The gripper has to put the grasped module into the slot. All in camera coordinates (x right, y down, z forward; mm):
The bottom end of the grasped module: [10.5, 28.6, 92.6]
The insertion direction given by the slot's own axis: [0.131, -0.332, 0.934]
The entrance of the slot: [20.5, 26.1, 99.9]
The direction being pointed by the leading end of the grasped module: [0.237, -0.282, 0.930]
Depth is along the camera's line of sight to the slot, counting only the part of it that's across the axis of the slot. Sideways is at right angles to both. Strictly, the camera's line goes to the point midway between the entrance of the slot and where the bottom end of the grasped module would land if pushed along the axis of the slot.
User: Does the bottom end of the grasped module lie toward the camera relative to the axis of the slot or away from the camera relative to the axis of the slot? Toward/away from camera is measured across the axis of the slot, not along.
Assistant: Toward
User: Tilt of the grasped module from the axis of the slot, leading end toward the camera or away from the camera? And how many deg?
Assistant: 3.1° away
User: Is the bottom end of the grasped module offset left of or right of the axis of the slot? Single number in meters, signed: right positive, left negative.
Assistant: -0.009
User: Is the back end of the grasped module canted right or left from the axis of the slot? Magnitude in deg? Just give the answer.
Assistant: 5.9° left
